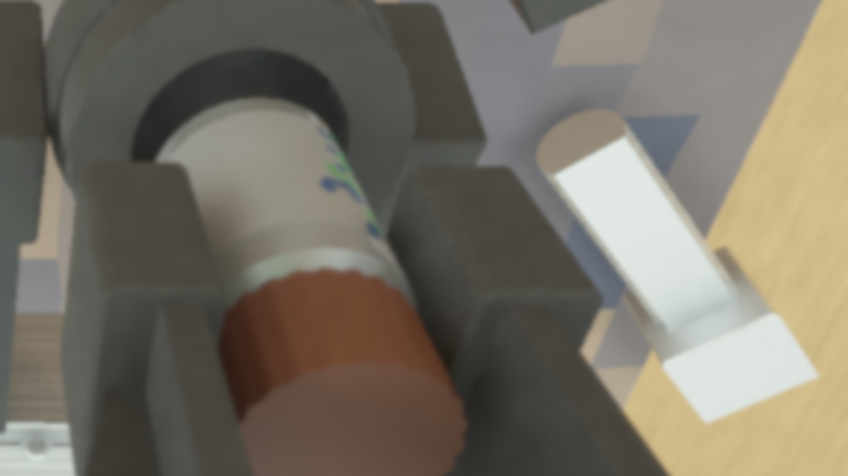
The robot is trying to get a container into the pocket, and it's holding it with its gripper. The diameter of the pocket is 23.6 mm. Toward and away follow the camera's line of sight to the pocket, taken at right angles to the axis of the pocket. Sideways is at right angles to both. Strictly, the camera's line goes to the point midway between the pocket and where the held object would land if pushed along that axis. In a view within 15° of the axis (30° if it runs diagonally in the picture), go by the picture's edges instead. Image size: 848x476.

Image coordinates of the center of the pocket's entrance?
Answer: (239, 150)
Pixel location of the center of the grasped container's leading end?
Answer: (240, 170)
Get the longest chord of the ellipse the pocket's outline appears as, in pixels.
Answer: 224
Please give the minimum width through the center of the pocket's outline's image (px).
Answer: 187
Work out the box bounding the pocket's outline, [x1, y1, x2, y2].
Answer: [130, 49, 349, 242]
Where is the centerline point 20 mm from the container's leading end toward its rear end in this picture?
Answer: (281, 282)
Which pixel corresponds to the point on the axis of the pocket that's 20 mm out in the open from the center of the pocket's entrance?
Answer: (280, 244)
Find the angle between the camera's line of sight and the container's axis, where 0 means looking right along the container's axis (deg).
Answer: 35
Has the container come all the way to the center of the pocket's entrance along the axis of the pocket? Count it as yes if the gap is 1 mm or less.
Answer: yes
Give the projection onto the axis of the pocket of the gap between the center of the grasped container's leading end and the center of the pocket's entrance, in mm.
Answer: 1
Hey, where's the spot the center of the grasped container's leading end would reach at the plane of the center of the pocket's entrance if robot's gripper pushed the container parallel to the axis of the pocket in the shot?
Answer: (238, 167)
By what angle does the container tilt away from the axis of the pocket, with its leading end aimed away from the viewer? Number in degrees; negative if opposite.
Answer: -5
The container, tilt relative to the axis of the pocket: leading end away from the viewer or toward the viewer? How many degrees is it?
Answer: 5° toward
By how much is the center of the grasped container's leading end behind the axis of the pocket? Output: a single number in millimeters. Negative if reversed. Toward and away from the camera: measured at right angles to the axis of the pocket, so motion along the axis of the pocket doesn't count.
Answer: +2
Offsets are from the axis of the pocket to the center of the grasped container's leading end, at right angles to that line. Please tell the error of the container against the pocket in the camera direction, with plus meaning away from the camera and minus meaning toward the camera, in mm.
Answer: +2 mm
